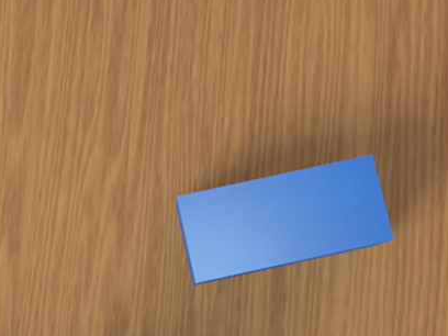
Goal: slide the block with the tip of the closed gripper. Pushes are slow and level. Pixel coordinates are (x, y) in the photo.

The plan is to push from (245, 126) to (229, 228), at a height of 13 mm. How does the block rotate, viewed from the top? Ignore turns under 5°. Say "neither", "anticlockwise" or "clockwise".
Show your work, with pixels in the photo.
In the photo, it goes mostly down.
The center of mass is at (279, 222).
The push's line passes left of the center of mass.
Pushing down, left of the center of mass, turns it counterclockwise.
Answer: anticlockwise
